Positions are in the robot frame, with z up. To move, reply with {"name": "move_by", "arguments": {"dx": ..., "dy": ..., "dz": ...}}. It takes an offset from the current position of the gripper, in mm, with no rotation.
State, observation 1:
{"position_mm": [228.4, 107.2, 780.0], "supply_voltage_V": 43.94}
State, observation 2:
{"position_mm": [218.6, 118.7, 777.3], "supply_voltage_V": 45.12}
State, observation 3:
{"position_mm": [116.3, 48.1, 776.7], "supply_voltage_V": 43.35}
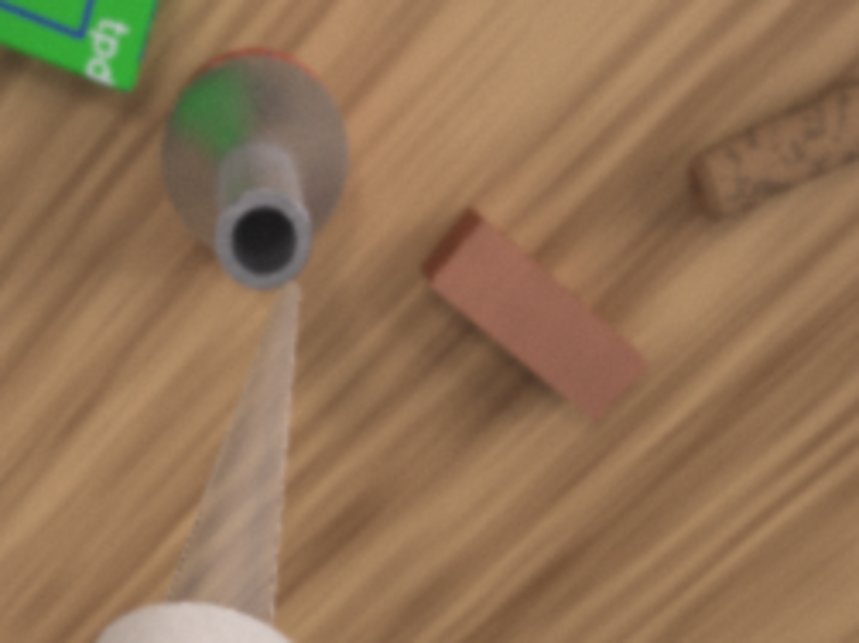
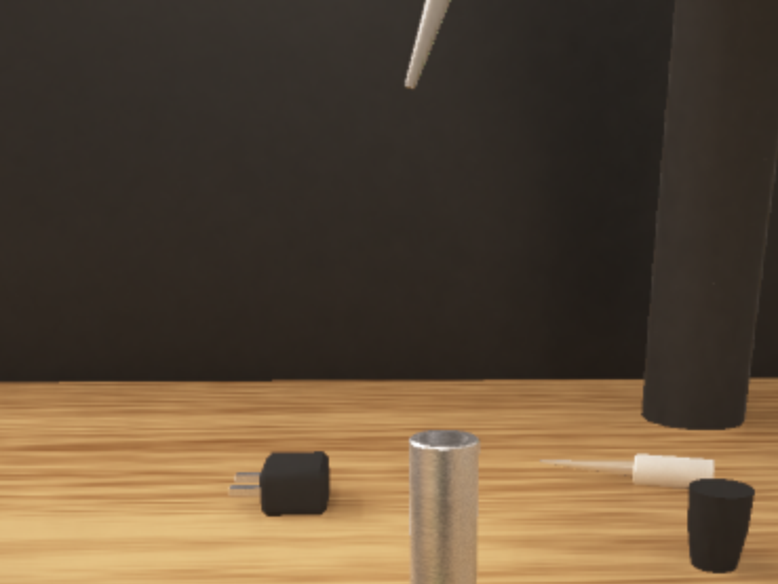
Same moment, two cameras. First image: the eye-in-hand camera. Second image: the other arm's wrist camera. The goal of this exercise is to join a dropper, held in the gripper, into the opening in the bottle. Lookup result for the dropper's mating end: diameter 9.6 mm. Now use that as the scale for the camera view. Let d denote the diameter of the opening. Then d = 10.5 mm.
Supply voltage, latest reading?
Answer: 43.35 V
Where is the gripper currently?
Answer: [116.3, 48.1, 776.7]
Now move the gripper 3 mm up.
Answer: {"name": "move_by", "arguments": {"dx": 0.0, "dy": 0.0, "dz": 3.0}}
